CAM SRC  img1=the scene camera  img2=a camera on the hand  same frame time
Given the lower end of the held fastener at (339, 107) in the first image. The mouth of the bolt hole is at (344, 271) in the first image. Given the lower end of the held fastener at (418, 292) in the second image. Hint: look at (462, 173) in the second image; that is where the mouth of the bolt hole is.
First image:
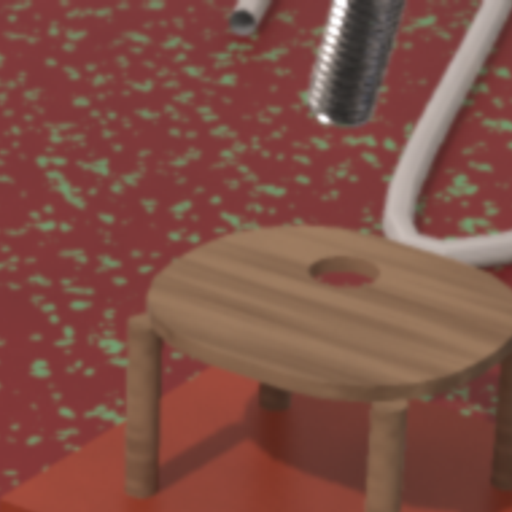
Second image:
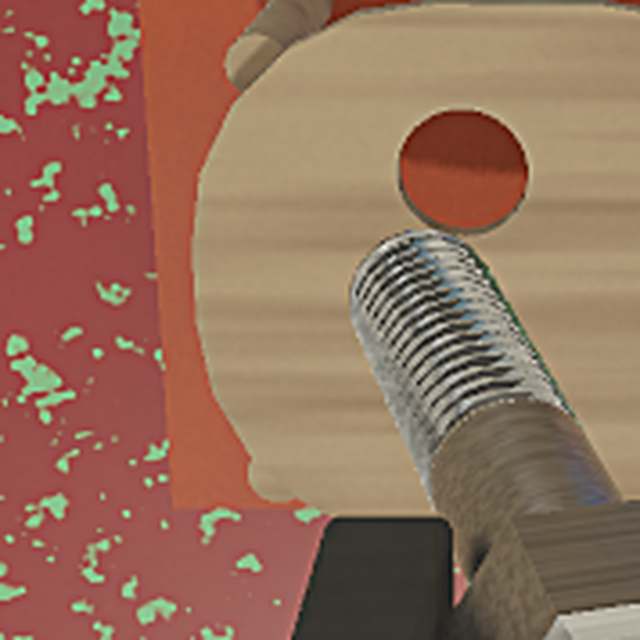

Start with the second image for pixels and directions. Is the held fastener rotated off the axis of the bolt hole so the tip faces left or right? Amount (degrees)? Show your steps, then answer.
Tip at (418, 292)
30 mm back along its center line: (532, 515)
If it were straight, that would be at (370, 462)
The difference has a component of 171.8 px right
At about 18.1 px/mm, that's 171.8 / 18.1 = 9.5 mm
Its tail end leans asin(9.5 / 30) = 18° that way, so its tip points left
So: Left, 18 degrees

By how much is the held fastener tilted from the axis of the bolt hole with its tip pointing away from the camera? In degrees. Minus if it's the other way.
-3

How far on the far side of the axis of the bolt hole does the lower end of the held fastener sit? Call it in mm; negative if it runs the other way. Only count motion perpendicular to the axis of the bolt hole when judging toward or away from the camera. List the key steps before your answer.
The second image: tip at (418, 292), bolt hole at (462, 173)
The first image: tip at (339, 107), bolt hole at (344, 271)
Let g be the gap along the axis, d the offset away from the second image's camera, and s the offset to the right in the second image
s ≈ -0.8 mm
In the second image it looks 8.6 mm out along the axis: 0.26 g + 0.96 d + 0.01 s = 8.6
In the first image it looks 22.9 mm out along the axis: 0.91 g - 0.28 d - 0.31 s = 22.9
Solving: g = 25.5 mm, d = 2.1 mm
So: 2.1
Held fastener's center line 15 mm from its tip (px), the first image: (363, 22)
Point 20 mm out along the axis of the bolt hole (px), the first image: (351, 142)
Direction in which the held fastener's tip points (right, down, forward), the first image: [-0.17, 0.61, 0.77]
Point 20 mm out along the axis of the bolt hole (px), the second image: (443, 246)
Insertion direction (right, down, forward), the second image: [-0.04, -0.33, 0.94]
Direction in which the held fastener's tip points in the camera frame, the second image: [-0.33, -0.43, 0.84]
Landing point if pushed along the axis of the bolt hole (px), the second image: (446, 193)
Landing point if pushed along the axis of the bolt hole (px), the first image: (330, 273)
